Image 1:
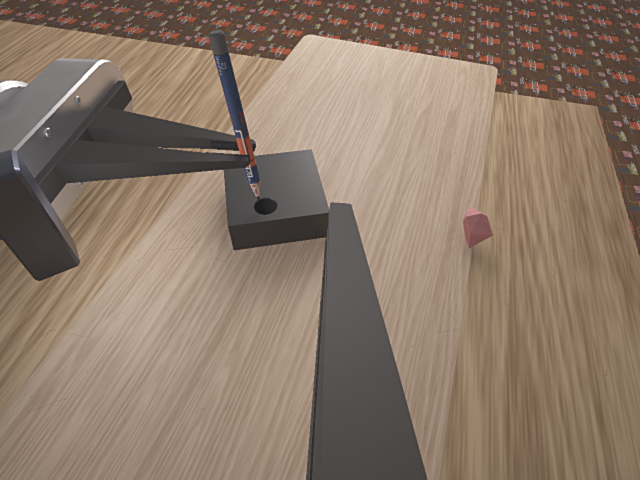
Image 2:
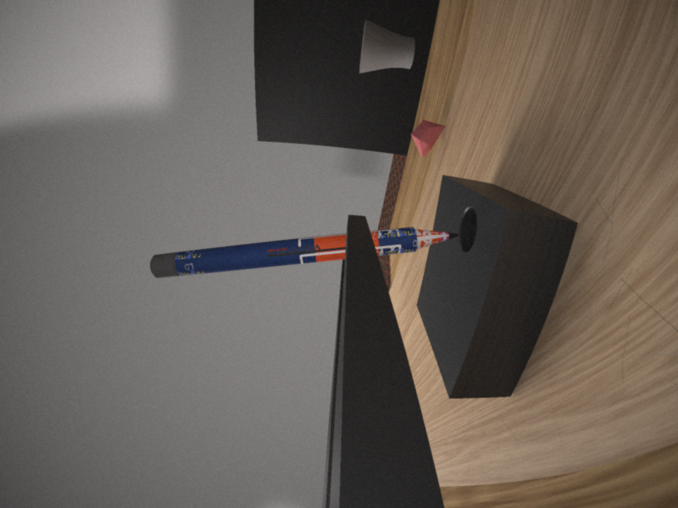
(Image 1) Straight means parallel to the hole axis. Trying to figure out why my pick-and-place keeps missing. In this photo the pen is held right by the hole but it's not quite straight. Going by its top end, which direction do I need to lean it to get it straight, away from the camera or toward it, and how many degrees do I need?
Toward the camera, 11°
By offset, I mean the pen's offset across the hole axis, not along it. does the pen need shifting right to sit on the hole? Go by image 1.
yes
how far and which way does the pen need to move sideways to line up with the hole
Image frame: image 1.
3.8 mm right
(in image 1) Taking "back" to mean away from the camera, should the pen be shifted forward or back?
forward
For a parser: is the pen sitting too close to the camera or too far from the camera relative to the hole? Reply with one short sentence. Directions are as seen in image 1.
It is too far from the camera.
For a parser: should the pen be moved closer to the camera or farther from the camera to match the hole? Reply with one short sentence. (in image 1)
It should be moved closer to the camera.
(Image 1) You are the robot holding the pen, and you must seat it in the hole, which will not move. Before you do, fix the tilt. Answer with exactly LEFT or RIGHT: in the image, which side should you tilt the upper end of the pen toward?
RIGHT
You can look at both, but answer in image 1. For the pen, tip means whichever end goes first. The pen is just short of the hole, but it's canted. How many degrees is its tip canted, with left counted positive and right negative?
-5°
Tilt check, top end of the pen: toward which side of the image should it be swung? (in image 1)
Right
